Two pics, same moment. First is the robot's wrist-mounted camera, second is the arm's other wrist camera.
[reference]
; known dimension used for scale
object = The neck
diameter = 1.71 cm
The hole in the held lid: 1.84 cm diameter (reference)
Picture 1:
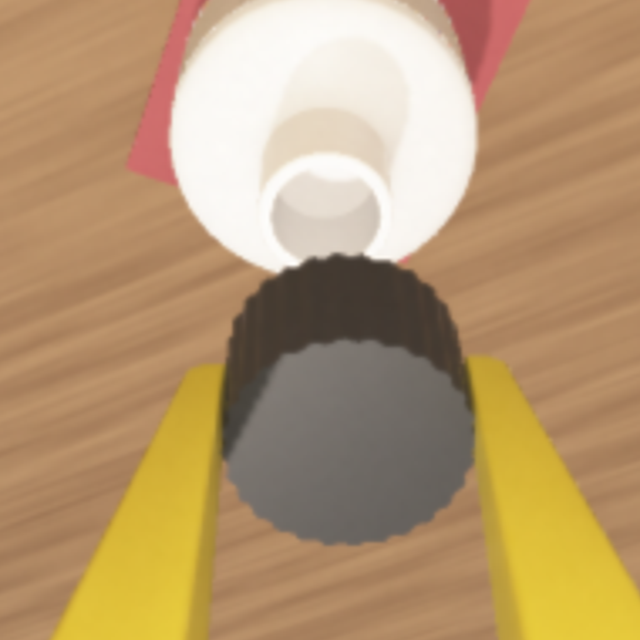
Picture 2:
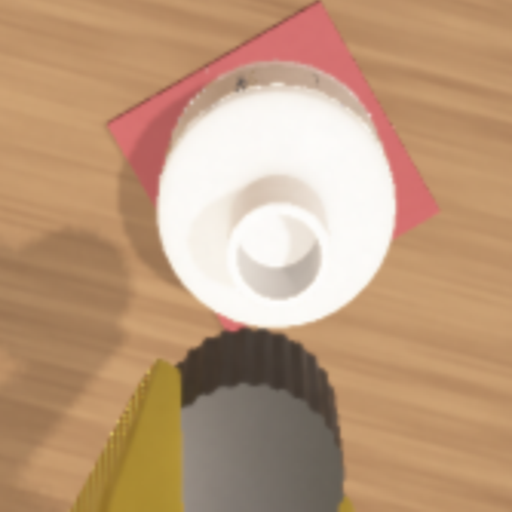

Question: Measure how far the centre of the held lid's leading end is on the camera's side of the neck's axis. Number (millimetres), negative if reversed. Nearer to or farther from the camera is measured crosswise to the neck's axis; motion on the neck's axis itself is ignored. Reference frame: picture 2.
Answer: -3.8

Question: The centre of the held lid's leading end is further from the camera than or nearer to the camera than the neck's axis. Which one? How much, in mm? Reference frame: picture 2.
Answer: further, 3.8 mm

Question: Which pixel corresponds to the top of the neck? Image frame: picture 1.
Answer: (325, 217)

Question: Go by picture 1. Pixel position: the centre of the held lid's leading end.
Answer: (343, 355)

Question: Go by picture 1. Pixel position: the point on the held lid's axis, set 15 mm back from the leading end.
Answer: (348, 445)

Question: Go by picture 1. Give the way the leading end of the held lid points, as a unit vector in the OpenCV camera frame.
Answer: [-0.01, -0.58, 0.82]

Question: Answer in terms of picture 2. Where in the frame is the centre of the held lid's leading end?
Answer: (248, 416)

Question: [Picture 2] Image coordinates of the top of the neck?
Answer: (279, 257)

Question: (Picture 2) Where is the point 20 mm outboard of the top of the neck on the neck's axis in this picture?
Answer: (282, 309)

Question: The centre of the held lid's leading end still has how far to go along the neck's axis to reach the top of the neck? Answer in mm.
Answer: 42.6 mm

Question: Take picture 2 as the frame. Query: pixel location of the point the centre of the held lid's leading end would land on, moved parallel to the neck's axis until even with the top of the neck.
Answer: (249, 282)

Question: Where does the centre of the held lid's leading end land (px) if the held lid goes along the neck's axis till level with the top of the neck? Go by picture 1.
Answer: (335, 172)
